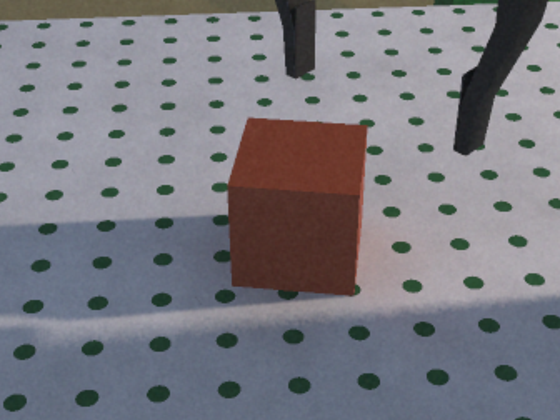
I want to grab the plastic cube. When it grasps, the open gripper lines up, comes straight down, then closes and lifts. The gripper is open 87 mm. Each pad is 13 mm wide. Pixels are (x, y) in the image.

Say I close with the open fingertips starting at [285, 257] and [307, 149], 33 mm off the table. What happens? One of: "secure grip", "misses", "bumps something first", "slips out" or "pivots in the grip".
secure grip
